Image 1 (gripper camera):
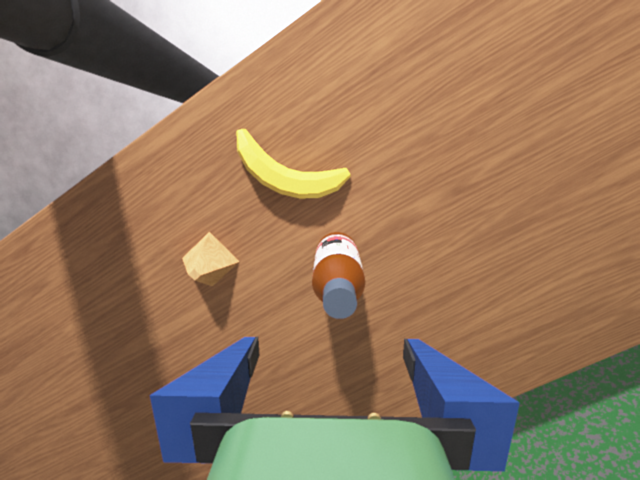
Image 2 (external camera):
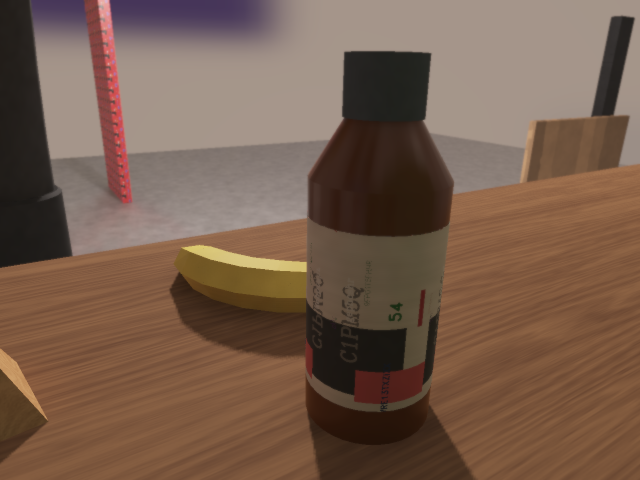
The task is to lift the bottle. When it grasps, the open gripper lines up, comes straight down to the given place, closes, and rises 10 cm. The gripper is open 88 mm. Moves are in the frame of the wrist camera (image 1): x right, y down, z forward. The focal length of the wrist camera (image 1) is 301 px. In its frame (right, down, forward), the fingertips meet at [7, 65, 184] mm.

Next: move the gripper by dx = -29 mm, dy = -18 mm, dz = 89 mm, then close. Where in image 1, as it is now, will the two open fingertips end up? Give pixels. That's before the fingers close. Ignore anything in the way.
[247, 291] and [344, 292]

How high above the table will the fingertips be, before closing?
111 mm

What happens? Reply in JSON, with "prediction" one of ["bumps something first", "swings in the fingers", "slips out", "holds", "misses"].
{"prediction": "bumps something first"}
